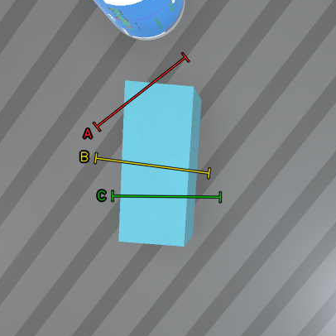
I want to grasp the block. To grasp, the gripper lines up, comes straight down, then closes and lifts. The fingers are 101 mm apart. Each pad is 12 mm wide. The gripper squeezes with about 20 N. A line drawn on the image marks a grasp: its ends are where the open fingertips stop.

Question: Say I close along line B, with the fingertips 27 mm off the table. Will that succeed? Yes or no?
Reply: Yes
